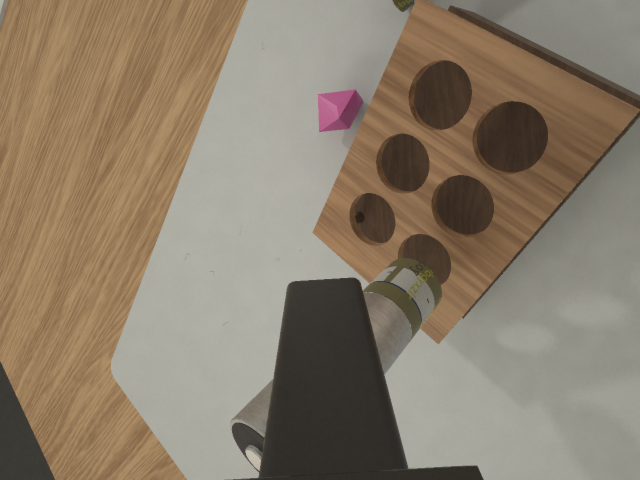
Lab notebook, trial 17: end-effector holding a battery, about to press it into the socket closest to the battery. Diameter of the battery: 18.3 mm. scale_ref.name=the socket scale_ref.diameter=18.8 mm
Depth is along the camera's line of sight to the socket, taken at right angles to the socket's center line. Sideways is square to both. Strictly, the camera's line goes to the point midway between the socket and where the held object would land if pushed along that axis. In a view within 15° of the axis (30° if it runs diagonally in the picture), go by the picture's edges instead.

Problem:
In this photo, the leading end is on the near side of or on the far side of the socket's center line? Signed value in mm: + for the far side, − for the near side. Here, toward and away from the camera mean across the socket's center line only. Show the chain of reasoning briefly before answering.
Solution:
Leading end at (413, 284), socket at (423, 261)
Gap along the axis ≈ 13.4 mm
Pushed straight in, it lands at (432, 269)
Its miss has a component of 2.8 px to the near side
Scale that way ≈ 2.64 px/mm
Offset = 2.8 / 2.64 = 1.1 mm
Answer: -1.1

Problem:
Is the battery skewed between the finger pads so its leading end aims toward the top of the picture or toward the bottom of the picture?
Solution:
up

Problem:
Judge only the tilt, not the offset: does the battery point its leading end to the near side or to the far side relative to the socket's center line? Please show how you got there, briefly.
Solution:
If it were straight, the battery would be seen about 36° from end-on
It's seen about 44° from end-on
Its rear end leans 44 - 36 = 8° to the far side, so its leading end points to the near side
Answer: near side

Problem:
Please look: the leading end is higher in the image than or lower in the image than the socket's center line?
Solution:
lower

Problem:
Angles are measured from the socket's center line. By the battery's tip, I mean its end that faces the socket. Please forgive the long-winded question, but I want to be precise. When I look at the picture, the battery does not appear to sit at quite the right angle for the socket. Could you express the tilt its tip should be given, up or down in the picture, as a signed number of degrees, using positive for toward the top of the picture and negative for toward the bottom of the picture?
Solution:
-8°

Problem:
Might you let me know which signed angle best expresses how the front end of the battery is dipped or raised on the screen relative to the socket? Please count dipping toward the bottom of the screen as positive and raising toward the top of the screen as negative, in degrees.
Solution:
-8°

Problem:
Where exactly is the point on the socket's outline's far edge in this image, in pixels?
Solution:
(404, 275)

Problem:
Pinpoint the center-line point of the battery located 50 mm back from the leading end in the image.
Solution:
(308, 402)

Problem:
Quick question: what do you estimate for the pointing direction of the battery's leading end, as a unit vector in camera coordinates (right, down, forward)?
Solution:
[0.61, -0.45, 0.65]

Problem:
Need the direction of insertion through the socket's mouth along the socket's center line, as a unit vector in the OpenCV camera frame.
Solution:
[0.63, -0.28, 0.72]

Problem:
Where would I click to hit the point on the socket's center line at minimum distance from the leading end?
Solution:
(403, 275)
